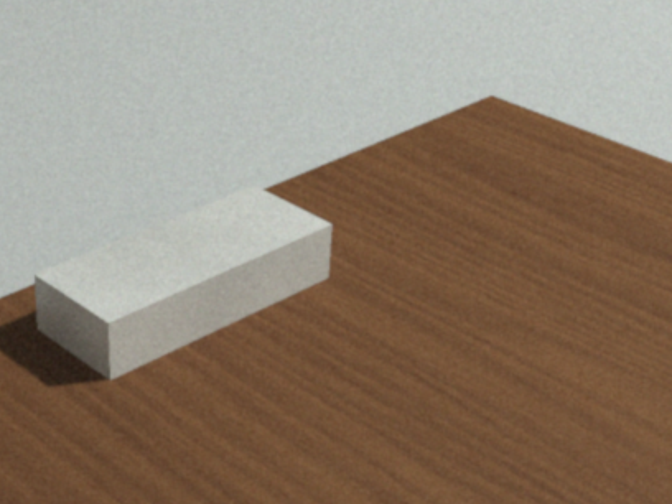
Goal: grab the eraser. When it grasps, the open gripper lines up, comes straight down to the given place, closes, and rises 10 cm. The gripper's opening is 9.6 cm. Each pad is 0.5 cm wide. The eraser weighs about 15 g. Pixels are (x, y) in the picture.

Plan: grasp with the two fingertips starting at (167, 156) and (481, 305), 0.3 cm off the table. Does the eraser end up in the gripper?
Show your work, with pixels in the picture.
Way in: clear.
Between the pads: nothing. They close 0.7 cm to the side of it.
Answer: No.
